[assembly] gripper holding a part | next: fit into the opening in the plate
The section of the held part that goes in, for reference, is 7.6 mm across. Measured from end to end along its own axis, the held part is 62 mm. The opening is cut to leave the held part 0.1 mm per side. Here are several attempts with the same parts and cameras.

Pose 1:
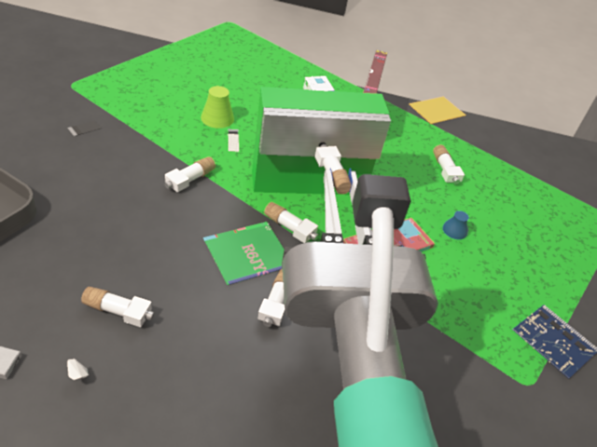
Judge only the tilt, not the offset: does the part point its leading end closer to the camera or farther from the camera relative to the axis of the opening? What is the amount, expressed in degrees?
Closer, 4 degrees
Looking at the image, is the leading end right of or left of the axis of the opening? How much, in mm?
Right, 0.6 mm

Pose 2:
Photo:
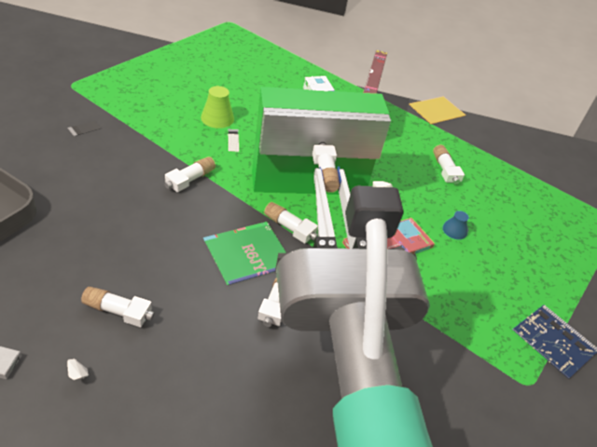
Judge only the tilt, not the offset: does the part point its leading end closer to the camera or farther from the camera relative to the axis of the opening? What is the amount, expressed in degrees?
0 degrees
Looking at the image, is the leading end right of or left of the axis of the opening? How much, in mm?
0.0 mm

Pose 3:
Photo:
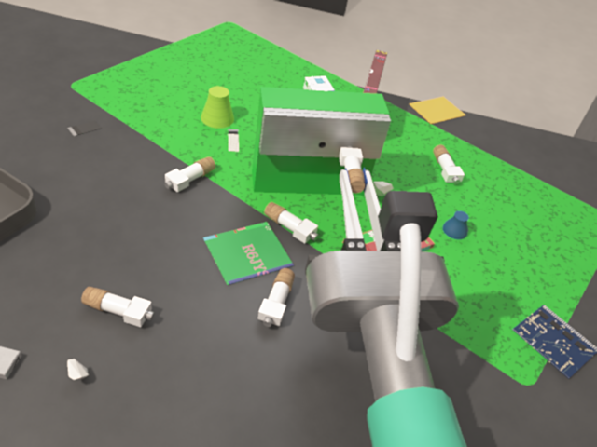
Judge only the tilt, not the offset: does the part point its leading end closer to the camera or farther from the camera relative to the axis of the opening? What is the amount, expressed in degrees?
Farther, 3 degrees
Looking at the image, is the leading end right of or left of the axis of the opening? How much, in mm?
Right, 25.5 mm
